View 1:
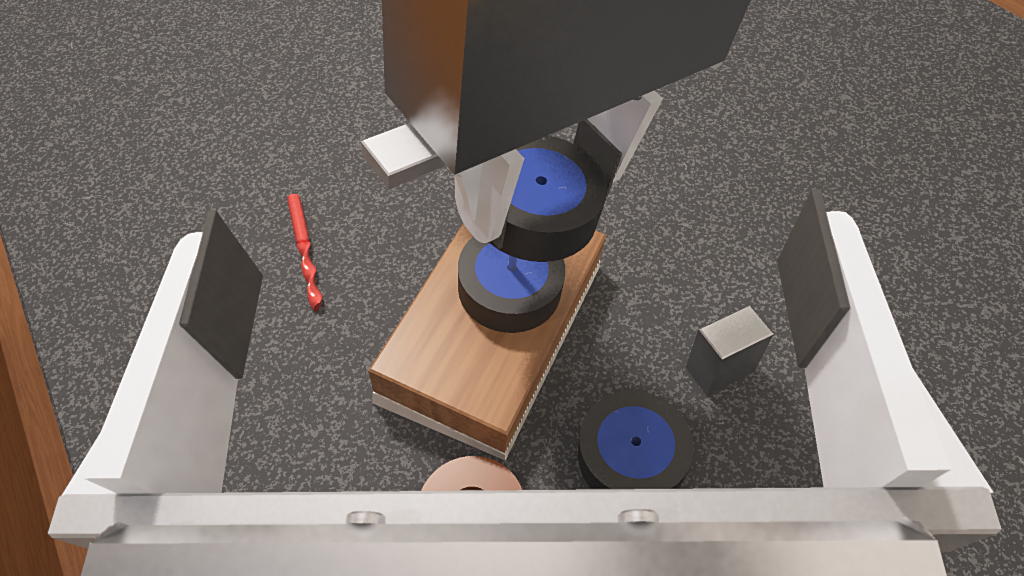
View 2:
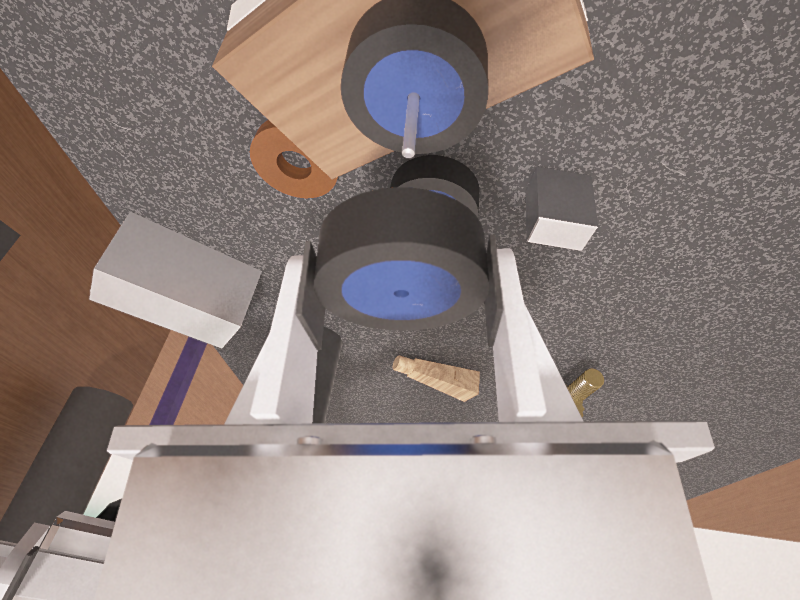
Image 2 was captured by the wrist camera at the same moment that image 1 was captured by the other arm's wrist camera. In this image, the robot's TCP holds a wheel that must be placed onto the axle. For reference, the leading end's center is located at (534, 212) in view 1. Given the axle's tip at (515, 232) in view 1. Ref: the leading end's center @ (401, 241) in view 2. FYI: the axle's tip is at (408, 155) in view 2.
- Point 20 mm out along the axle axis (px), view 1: (519, 199)
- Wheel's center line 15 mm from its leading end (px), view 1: (540, 183)
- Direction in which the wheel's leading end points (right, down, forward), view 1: [-0.11, 0.56, 0.82]
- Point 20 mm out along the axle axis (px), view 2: (402, 210)
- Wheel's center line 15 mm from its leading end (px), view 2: (401, 288)
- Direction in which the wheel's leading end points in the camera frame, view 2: [0.01, -0.88, 0.48]
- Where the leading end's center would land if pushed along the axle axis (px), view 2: (407, 180)
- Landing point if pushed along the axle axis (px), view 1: (529, 250)
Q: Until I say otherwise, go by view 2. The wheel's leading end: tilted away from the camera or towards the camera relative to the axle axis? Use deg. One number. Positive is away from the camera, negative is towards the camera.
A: 1
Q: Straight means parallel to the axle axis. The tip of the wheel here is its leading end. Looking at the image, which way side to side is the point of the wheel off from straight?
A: Left
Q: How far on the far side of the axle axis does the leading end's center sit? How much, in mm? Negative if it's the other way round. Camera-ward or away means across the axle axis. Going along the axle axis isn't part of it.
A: 9.9
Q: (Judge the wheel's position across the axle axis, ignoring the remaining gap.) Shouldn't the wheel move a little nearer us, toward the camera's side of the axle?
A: Yes
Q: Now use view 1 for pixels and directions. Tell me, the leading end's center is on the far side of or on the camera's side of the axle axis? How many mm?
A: Camera's side, 7.9 mm
